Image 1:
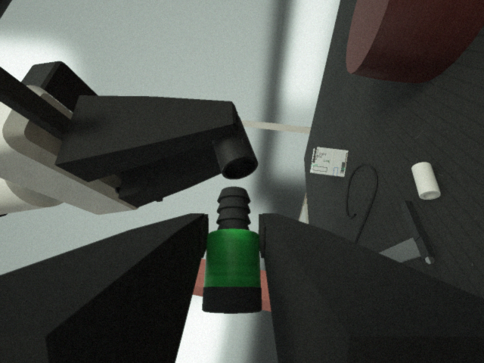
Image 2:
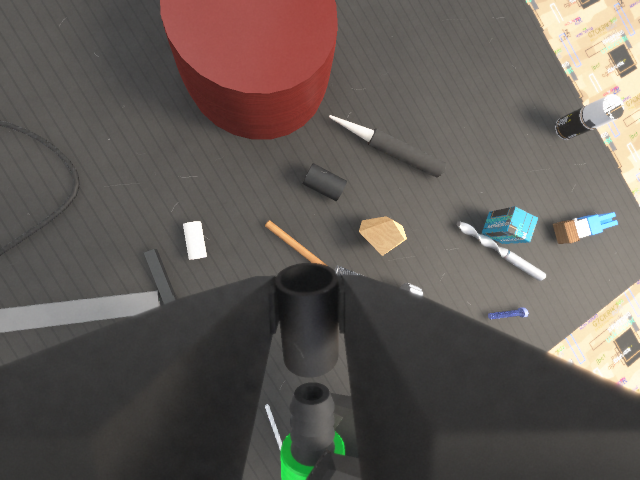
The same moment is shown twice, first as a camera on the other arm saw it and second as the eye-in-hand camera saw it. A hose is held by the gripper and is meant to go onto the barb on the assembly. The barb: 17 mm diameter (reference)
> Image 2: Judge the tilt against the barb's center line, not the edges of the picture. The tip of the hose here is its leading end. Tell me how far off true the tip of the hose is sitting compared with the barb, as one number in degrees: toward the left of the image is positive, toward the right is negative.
-1.7°
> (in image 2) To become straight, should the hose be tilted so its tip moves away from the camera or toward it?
It should be tilted so its tip moves toward the camera.
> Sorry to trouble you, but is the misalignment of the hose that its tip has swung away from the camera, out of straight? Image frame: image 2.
Yes
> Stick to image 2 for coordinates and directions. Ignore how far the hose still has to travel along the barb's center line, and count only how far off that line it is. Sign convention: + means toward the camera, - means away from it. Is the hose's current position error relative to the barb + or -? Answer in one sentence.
The error is -.
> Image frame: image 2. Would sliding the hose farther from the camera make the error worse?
Yes
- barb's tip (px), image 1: (234, 191)
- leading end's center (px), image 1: (240, 169)
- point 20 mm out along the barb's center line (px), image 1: (234, 158)
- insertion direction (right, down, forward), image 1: [0.00, 0.90, -0.44]
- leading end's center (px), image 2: (311, 355)
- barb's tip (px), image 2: (311, 392)
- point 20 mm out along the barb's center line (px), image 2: (311, 342)
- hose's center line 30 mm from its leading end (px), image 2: (307, 288)
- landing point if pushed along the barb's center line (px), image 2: (311, 387)
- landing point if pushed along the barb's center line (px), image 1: (240, 191)
